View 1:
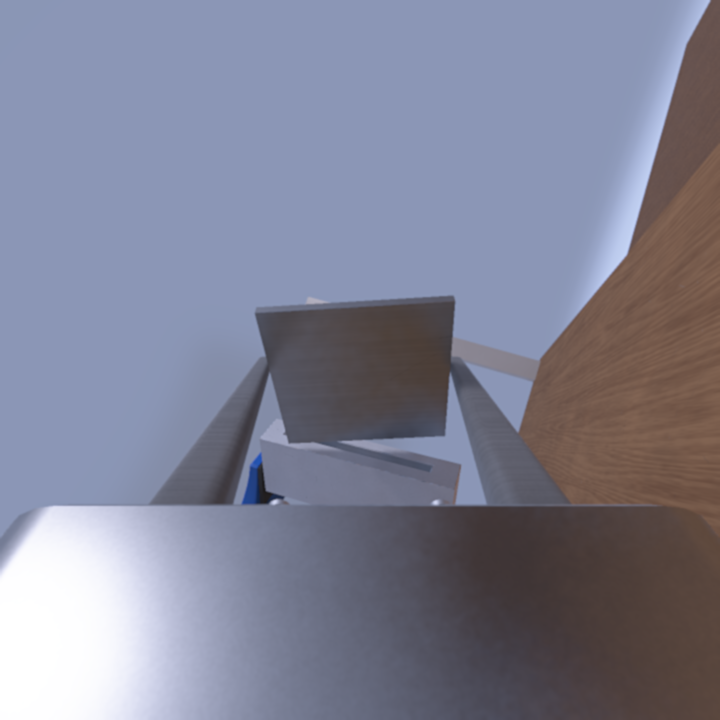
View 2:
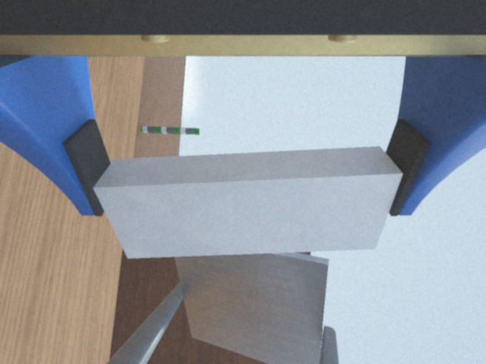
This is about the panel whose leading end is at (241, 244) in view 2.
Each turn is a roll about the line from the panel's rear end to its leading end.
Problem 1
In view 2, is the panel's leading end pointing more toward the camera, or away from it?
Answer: toward

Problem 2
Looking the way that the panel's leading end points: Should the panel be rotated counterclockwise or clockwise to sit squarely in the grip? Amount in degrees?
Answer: clockwise, 0.3 degrees
